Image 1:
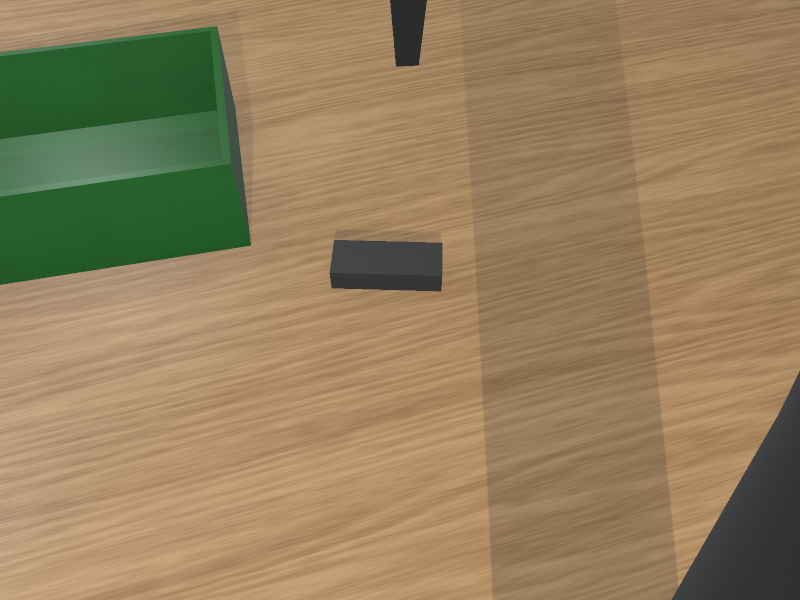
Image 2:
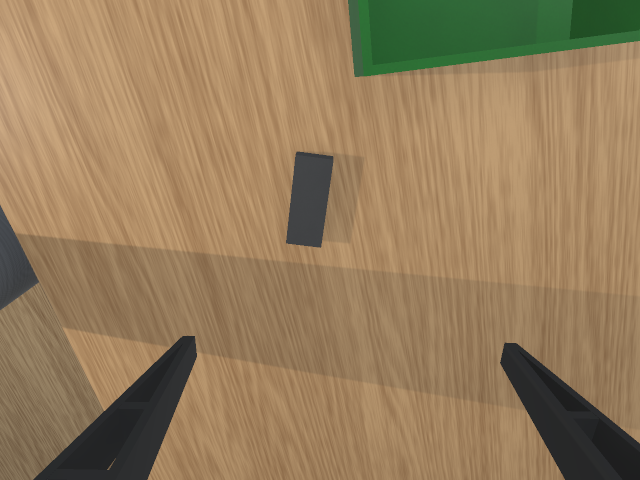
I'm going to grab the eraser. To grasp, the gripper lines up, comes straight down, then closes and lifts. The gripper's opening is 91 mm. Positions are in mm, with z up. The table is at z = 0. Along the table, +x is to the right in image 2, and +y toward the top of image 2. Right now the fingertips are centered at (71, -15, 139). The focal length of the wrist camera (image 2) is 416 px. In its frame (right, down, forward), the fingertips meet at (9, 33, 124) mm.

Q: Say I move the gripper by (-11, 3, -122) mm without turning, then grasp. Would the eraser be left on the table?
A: Yes
